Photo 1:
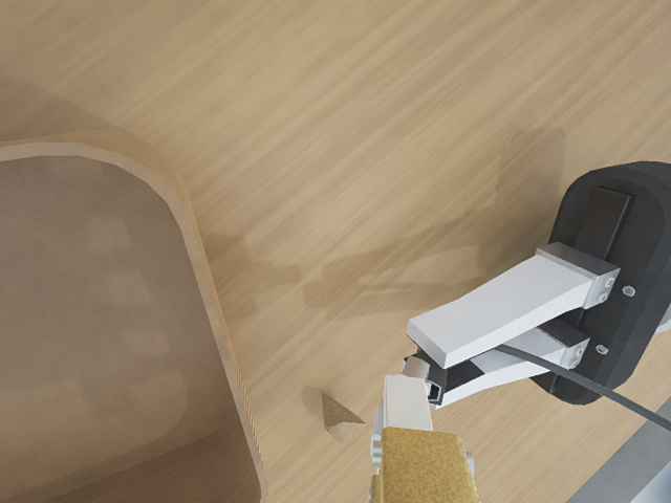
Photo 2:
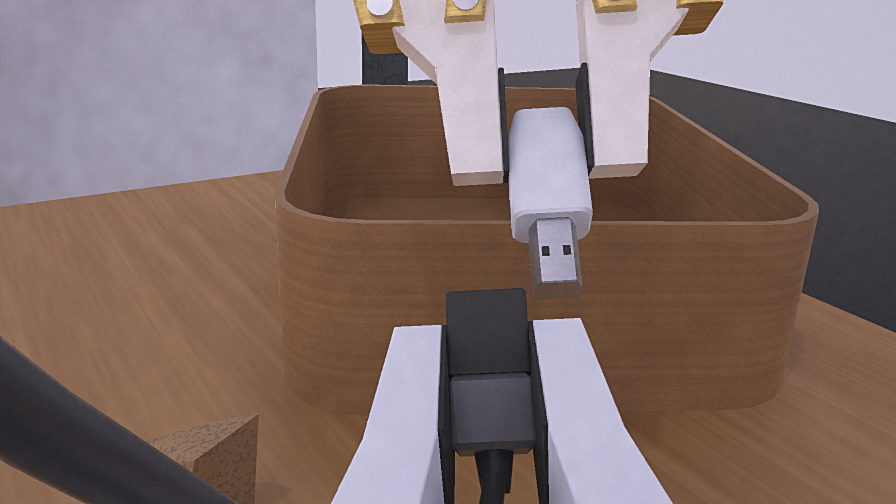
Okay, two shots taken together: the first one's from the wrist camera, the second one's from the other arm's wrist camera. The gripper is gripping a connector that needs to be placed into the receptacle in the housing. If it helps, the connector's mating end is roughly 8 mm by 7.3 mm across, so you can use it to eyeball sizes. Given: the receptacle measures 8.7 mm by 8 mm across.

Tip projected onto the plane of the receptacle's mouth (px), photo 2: [559, 302]
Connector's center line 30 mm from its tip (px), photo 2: [543, 141]
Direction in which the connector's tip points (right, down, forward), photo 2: [0.03, 0.89, -0.45]
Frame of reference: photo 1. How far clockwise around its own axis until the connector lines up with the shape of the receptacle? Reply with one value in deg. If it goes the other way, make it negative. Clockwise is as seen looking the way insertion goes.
0
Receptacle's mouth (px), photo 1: [427, 390]
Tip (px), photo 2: [558, 291]
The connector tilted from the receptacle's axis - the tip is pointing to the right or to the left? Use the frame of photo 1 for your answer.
Right
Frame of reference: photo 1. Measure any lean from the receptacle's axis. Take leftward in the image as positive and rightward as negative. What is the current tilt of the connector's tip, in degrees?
-8°
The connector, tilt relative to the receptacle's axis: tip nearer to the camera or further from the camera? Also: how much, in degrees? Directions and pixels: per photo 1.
0°
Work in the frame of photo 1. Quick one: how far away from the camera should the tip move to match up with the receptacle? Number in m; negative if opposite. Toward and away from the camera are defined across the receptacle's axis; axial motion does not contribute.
+0.0121
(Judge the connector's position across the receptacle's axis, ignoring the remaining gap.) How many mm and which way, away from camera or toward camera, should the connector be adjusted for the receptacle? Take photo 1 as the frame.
12.1 mm away from the camera.
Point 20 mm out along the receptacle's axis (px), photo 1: [420, 439]
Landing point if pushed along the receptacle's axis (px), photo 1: [419, 363]
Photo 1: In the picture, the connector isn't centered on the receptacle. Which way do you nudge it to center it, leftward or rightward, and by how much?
Rightward, 4.1 mm
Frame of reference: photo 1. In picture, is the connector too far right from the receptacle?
No
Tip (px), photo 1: [418, 367]
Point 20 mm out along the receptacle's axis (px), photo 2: [479, 185]
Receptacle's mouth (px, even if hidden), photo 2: [485, 299]
